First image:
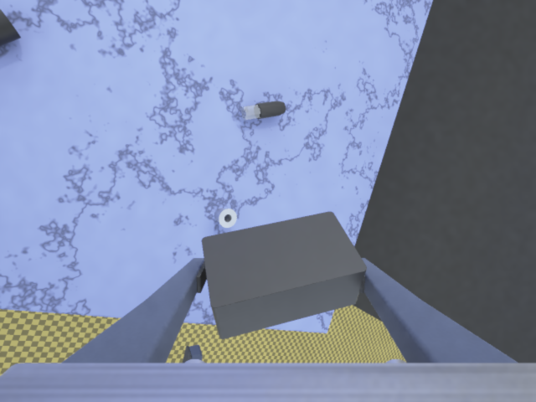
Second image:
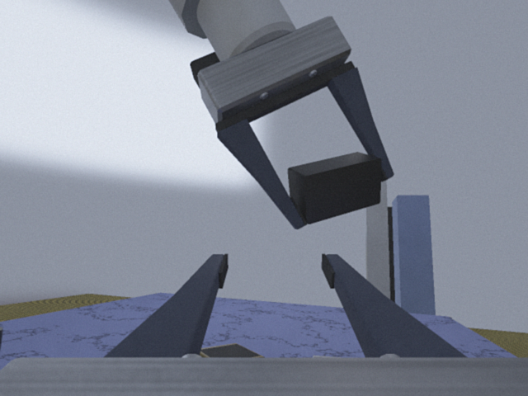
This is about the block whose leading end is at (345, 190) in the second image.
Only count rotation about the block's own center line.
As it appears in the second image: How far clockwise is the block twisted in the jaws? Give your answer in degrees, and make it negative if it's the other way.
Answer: 15
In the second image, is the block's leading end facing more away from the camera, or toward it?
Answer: Toward
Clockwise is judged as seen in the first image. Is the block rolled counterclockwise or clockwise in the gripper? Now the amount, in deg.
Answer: Counterclockwise, 15°
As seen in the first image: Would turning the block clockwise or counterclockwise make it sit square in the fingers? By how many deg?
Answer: Clockwise, 15°
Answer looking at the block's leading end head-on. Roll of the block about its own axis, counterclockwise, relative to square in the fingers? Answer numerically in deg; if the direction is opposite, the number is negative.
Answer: -15
